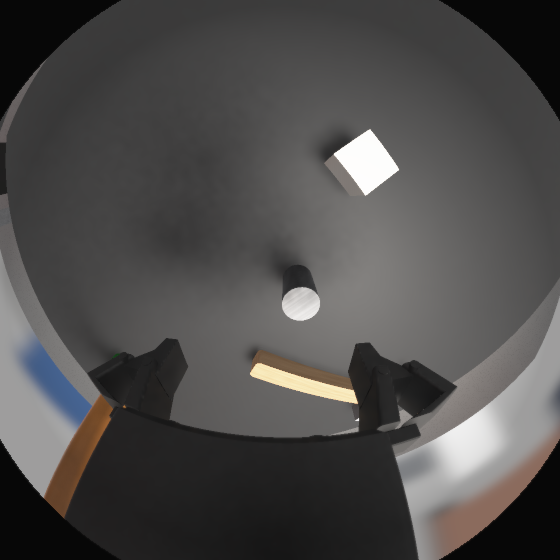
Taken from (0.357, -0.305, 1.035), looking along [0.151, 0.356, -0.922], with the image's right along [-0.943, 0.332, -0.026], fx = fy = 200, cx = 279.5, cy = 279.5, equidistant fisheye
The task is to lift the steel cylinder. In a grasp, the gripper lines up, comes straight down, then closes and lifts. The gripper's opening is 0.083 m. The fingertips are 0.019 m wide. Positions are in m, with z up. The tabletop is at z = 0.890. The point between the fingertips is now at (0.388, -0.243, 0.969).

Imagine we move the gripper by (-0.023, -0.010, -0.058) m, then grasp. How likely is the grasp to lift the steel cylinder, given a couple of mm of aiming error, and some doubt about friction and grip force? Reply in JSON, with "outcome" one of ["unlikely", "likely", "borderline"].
{"outcome": "likely"}

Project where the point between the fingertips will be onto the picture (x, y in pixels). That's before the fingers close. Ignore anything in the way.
(298, 279)
